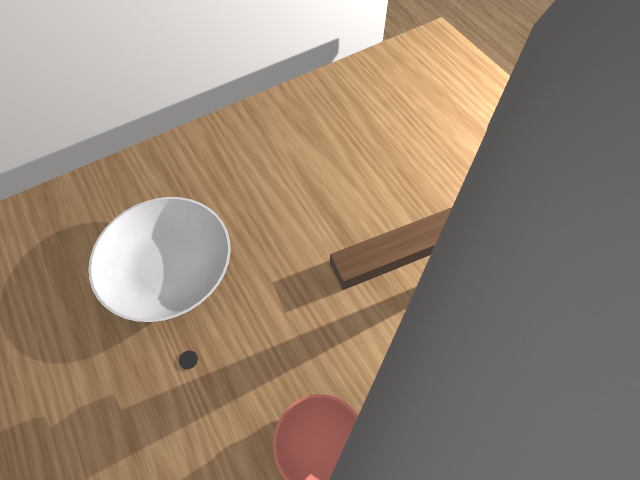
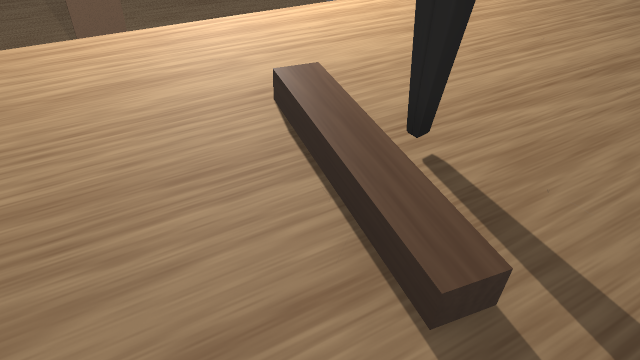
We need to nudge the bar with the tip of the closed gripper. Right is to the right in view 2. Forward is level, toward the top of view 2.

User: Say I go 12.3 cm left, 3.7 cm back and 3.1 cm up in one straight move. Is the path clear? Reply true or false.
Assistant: false
